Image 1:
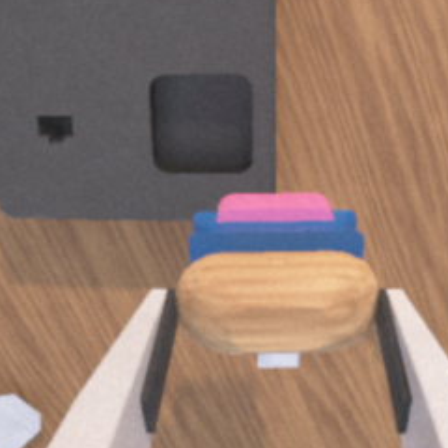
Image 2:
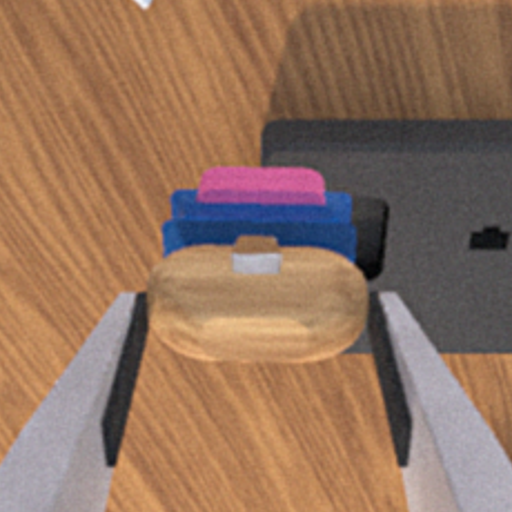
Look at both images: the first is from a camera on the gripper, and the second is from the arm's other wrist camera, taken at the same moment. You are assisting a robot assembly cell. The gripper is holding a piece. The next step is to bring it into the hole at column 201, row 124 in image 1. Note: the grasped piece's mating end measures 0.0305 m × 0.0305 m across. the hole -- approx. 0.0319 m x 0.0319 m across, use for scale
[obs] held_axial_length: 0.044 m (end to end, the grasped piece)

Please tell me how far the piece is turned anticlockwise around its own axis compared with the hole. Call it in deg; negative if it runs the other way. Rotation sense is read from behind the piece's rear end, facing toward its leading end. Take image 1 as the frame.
0.0
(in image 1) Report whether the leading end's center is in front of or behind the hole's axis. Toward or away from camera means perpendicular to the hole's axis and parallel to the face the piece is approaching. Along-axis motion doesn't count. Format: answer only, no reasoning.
Behind
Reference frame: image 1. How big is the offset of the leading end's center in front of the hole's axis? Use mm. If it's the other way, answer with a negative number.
-21.7
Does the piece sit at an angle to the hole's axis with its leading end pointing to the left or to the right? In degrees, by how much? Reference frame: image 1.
2.0° left
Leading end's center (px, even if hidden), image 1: [274, 242]
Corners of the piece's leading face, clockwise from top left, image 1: [220, 194], [327, 193], [324, 286], [224, 287]
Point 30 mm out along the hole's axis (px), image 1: [187, 154]
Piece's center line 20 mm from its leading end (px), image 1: [276, 276]
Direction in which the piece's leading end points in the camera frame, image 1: [-0.04, -0.32, 0.95]
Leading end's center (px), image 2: [262, 217]
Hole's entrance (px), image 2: [335, 241]
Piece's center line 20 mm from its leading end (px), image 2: [259, 265]
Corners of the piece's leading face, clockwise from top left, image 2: [203, 166], [321, 168], [316, 263], [207, 261]
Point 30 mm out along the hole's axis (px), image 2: [345, 305]
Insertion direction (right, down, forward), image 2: [0.00, -0.48, 0.88]
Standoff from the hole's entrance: 27.2 mm
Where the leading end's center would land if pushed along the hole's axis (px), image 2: [262, 165]
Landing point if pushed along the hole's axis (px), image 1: [274, 205]
